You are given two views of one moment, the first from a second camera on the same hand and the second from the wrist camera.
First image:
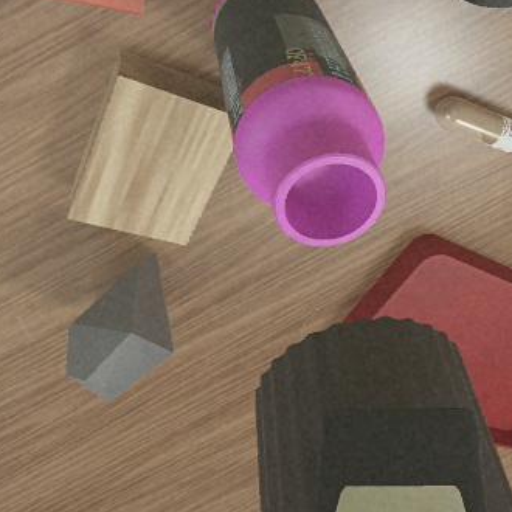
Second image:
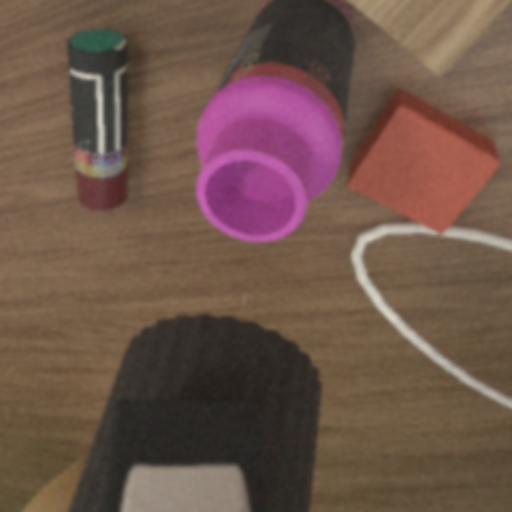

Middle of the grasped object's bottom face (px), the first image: [362, 388]
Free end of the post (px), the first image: [331, 203]
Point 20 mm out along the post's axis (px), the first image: [355, 269]
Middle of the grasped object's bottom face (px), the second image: [221, 380]
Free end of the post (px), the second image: [249, 199]
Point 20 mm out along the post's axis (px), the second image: [227, 264]
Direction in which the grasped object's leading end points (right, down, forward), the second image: [0.21, -0.62, 0.75]
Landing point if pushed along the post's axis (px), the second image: [274, 205]
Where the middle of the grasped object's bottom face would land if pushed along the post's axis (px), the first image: [306, 206]
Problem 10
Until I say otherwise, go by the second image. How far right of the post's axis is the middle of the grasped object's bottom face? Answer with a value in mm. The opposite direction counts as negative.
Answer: 5.1
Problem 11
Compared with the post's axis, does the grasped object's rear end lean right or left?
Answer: Right
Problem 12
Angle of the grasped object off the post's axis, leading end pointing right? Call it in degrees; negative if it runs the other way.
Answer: -4
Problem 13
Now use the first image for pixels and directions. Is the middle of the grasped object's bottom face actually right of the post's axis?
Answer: No
